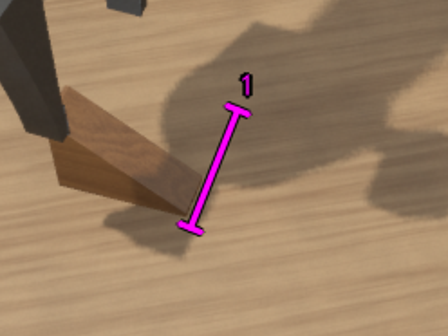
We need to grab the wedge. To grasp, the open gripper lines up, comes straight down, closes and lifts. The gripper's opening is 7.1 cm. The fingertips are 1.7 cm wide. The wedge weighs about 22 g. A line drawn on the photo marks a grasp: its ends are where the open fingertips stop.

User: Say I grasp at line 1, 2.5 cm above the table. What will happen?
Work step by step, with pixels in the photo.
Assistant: Open fingertips: [190, 227] and [237, 110]
Way in: clear.
Between the pads: nothing. They close 3.4 cm to the side of it.
Answer: The fingers miss it, and close on air.
